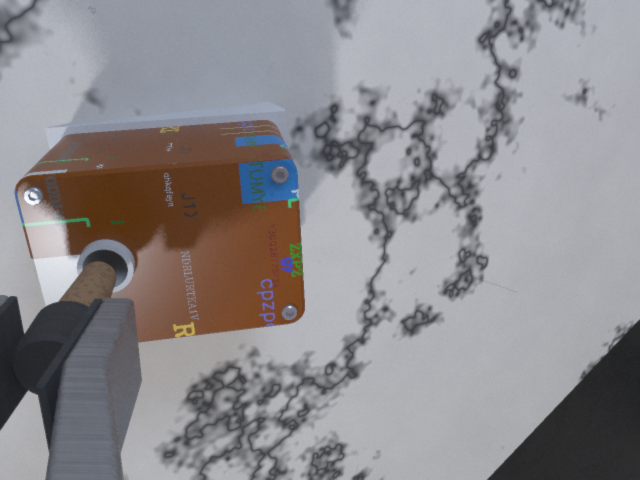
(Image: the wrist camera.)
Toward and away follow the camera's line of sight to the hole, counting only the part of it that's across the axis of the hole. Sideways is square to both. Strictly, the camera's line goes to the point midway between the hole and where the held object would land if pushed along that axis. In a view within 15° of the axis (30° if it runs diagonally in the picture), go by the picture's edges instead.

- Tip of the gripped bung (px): (99, 276)
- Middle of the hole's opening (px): (105, 269)
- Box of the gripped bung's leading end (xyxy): [82, 261, 116, 290]
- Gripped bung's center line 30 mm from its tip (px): (69, 332)
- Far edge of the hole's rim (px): (98, 287)
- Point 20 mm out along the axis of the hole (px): (92, 302)
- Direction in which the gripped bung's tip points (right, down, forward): [-0.10, -0.40, 0.91]
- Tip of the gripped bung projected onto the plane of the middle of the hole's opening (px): (100, 273)
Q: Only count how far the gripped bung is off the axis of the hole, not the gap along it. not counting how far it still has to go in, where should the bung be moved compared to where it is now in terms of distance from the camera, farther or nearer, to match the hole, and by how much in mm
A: nearer, 2 mm
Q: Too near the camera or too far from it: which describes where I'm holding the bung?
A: Too far from it.
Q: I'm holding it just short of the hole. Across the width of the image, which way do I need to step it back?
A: To the right.
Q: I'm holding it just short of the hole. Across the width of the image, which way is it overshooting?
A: To the left.
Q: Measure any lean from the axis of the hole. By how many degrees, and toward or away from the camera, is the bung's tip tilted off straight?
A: 2 degrees, toward the camera.
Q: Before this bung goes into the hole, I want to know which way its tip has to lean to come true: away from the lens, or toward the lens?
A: Away from the lens
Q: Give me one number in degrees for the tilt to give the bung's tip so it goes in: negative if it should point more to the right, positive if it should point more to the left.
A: +3°
